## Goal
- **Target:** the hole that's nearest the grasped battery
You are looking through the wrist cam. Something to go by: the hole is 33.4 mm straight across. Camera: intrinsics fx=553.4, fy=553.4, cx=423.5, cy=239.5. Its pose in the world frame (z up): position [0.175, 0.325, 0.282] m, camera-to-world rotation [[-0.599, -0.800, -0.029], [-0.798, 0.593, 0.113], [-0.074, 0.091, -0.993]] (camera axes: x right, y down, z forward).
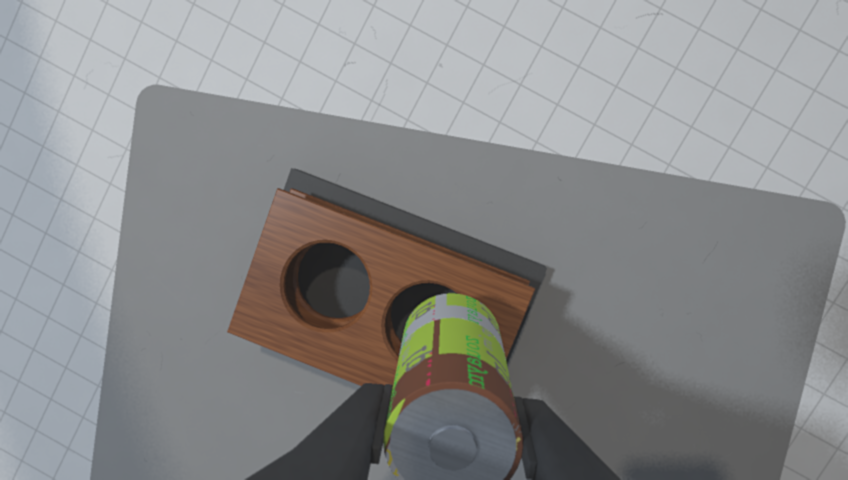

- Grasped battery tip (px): [451, 338]
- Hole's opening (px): [428, 327]
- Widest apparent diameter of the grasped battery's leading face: 96 px
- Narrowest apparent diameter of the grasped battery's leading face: 89 px
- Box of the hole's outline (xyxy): [384, 283, 472, 370]
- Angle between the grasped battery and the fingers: 0.0°
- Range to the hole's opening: 21.0 cm

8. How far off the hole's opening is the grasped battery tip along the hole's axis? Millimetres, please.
Hard to tell when looking along the axis: about 14 to 36 mm. A look from the side would help.
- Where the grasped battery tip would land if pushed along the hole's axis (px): [452, 325]
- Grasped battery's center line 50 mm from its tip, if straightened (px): [447, 391]

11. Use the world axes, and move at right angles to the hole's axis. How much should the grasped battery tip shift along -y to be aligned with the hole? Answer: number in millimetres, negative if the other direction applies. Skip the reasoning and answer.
-8

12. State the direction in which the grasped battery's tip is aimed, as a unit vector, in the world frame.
[0.14, -0.07, -0.99]

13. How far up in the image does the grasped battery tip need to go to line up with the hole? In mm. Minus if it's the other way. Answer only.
-1

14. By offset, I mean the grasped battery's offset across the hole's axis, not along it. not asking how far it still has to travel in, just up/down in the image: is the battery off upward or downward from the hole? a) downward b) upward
b

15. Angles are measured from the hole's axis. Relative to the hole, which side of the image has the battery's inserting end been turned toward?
Left

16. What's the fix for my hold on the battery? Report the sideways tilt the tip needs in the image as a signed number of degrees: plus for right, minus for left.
1.6°

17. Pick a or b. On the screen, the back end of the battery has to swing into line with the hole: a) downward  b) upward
b

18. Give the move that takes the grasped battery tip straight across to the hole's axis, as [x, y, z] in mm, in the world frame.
[5.0, 7.8, 0.0]

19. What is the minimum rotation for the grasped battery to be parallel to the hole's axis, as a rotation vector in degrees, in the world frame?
[4, 8, 0]
